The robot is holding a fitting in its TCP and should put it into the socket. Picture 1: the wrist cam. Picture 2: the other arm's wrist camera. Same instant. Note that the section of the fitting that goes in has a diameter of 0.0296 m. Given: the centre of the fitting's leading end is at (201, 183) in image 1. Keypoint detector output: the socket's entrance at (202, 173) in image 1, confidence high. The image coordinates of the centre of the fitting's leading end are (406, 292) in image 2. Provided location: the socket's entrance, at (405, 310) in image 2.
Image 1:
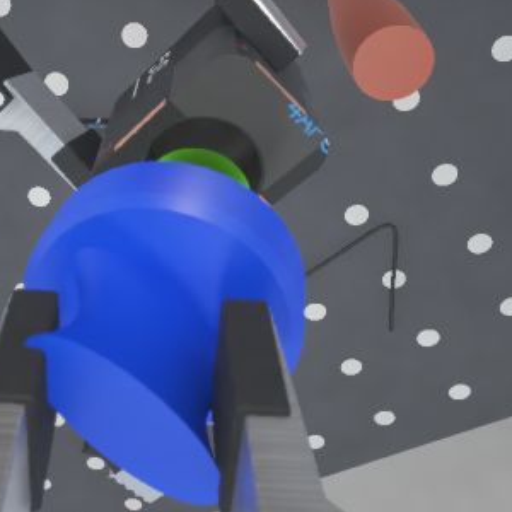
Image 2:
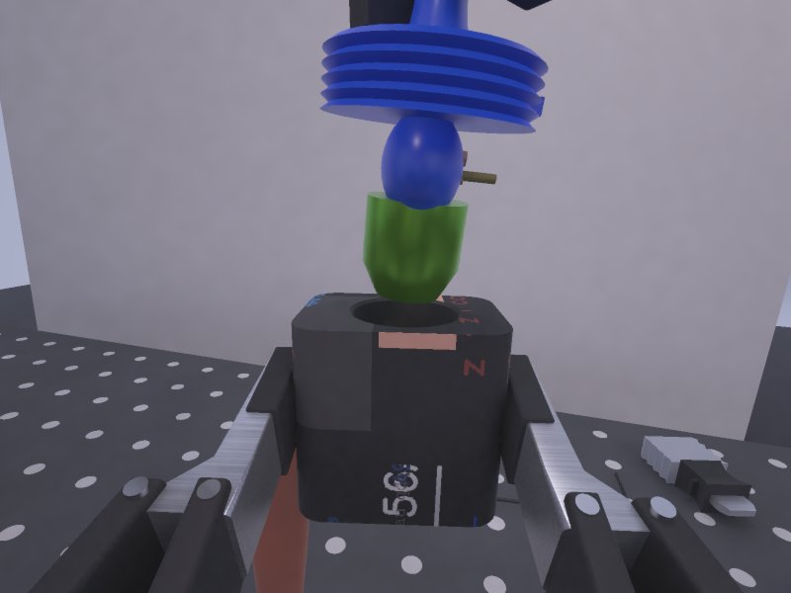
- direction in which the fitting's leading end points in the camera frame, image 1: [0.21, -0.46, 0.86]
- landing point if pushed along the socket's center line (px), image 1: (201, 174)
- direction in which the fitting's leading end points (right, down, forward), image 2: [-0.10, 0.94, 0.33]

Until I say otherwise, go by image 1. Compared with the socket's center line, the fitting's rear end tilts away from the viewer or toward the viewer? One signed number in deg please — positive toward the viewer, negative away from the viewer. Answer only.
1
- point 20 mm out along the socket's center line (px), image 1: (201, 207)
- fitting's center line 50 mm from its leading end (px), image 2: (427, 120)
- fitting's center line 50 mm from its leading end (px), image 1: (169, 282)

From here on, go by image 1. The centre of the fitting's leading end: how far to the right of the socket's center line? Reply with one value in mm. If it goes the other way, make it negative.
0
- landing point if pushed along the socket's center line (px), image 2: (406, 310)

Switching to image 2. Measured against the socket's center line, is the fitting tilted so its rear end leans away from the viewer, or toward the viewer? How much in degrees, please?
toward, 5°

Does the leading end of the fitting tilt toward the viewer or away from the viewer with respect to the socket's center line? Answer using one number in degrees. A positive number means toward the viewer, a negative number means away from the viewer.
-5
